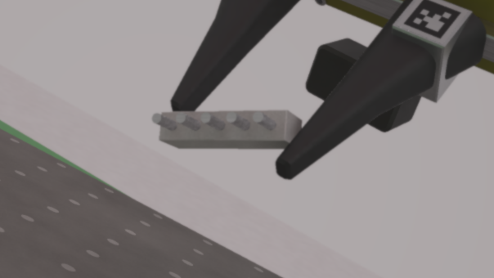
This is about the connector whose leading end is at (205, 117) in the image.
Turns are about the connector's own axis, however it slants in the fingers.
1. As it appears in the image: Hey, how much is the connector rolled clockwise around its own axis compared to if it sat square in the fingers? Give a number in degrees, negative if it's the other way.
-26
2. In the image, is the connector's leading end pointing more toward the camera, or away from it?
Toward
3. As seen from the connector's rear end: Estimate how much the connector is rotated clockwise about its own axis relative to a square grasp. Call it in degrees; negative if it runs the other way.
+26
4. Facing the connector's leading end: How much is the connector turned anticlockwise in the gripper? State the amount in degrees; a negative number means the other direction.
+26
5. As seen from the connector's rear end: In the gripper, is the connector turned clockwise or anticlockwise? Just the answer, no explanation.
Clockwise
